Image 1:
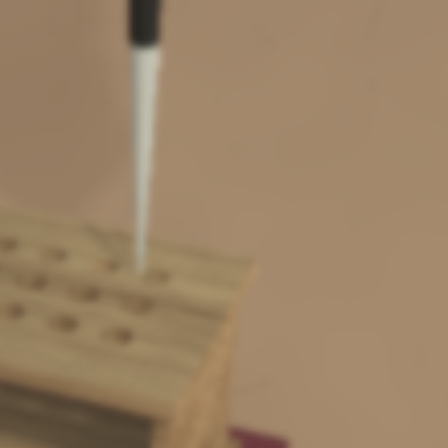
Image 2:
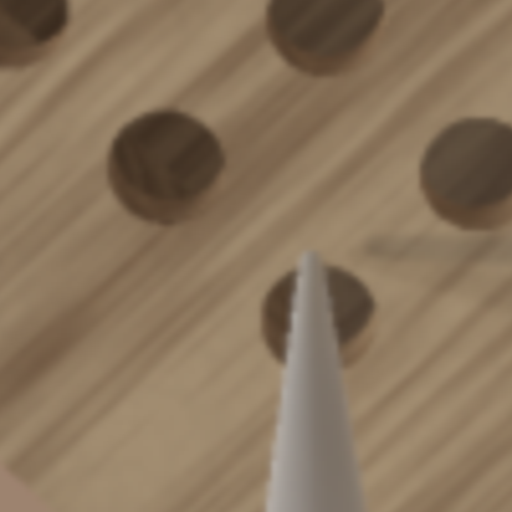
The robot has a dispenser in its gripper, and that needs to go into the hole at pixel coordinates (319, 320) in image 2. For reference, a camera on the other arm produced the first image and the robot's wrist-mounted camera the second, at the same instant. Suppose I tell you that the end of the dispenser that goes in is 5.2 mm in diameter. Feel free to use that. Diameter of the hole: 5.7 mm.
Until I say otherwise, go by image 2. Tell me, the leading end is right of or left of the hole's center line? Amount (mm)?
left, 0.5 mm

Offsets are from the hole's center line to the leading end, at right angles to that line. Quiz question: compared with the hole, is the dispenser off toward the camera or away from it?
Toward it
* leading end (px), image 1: (138, 271)
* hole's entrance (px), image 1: (155, 277)
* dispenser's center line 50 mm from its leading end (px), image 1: (144, 22)
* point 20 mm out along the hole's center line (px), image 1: (159, 185)
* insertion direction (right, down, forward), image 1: [0.00, 0.86, 0.50]
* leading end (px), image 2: (311, 261)
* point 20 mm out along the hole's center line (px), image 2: (315, 476)
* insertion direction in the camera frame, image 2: [0.00, -0.19, 0.98]
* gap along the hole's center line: 2.7 mm
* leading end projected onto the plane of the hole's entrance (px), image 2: (311, 244)
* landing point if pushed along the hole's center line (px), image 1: (138, 283)
